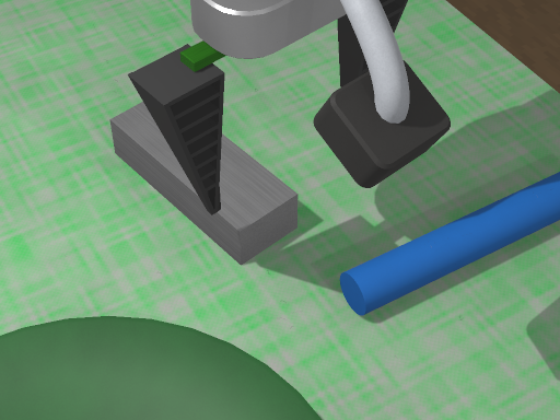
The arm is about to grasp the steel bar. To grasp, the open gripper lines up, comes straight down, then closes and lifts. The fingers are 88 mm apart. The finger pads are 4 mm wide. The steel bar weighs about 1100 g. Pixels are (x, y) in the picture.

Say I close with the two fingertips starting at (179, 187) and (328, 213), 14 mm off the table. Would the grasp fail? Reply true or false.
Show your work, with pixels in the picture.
Way in: a finger hits the steel bar at (176, 168).
Answer: true
